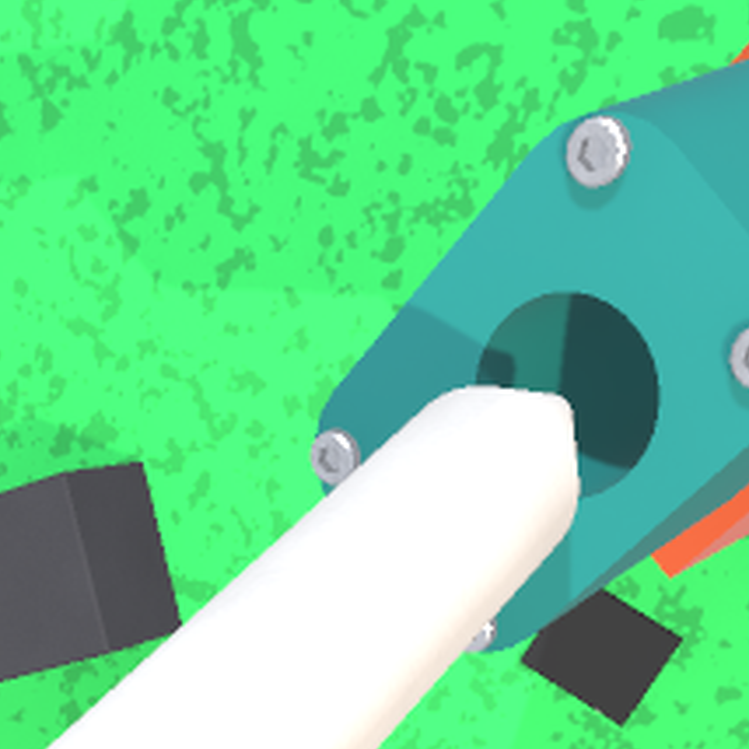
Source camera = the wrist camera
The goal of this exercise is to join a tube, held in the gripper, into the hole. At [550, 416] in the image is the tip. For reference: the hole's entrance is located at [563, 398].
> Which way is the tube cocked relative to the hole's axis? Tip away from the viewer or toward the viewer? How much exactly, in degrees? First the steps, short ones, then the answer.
Tip at [550, 416]
50 mm back along its center line: [336, 633]
If it were straight, that would be at [276, 564]
The difference has a component of 19.6 px toward the viewer
At about 9.08 px/mm, that's 19.6 / 9.08 = 2.2 mm
Its tail end leans asin(2.2 / 50) = 3° that way, so its tip points away from the viewer
Answer: away, 3 degrees
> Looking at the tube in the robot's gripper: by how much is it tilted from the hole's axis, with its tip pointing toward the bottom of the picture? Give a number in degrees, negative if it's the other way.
-9
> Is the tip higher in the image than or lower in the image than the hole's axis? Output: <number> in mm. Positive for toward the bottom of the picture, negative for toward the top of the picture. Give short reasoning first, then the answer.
Tip at [550, 416], hole at [563, 398]
Gap along the axis ≈ 4.1 mm
Pushed straight in, it lands at [569, 406]
Its miss has a component of 9.5 px toward the bottom of the picture
Scale that way ≈ 9.63 px/mm
Offset = 9.5 / 9.63 = 1.0 mm
Answer: 1.0
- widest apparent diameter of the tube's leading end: 45 px
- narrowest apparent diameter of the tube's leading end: 43 px
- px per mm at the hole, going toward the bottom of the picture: 9.6
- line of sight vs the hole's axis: 30 degrees
